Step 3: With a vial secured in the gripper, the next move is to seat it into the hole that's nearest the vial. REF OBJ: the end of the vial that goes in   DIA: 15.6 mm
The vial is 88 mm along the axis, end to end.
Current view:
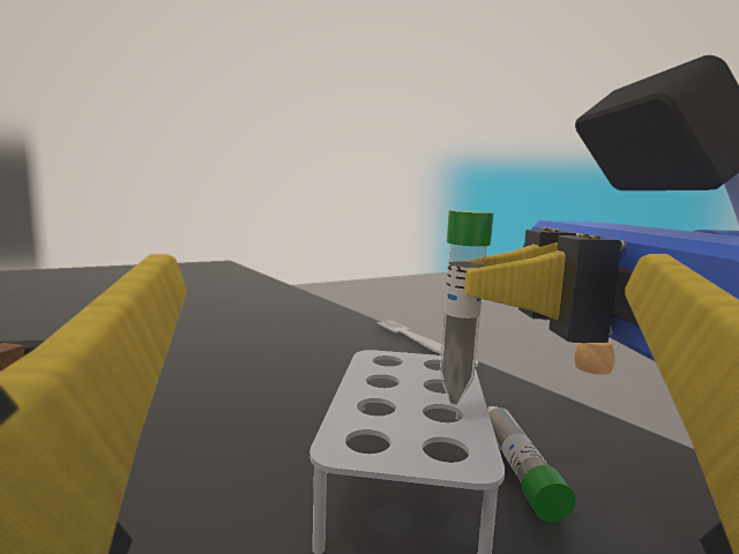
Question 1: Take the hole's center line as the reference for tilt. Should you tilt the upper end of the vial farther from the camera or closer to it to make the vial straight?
farther
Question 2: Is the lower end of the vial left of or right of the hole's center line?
right
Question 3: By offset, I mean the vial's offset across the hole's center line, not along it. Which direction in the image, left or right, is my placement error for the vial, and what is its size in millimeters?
Right, 4.8 mm
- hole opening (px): x=442, y=412
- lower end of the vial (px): x=454, y=403
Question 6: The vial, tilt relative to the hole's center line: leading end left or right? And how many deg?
left, 1°
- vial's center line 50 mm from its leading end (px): x=463, y=299
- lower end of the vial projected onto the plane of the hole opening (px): x=453, y=413
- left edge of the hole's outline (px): x=422, y=410
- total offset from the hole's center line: 4.8 mm
